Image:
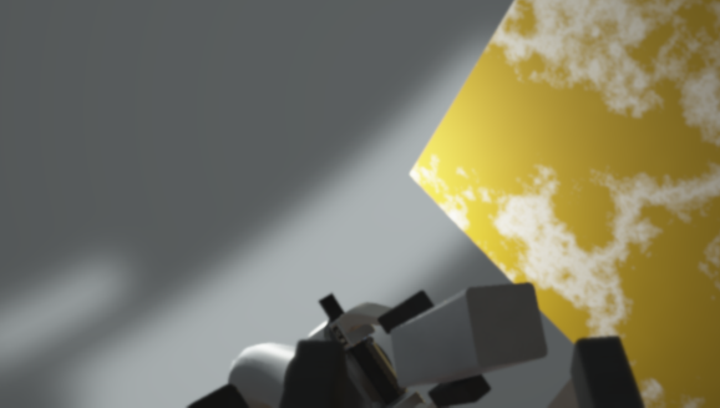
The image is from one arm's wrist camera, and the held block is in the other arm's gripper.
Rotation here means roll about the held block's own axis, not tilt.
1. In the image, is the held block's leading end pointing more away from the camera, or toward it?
Toward
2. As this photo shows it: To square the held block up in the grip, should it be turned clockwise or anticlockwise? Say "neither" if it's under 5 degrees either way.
Anticlockwise
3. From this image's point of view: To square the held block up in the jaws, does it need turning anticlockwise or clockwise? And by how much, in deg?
Anticlockwise, 27 degrees
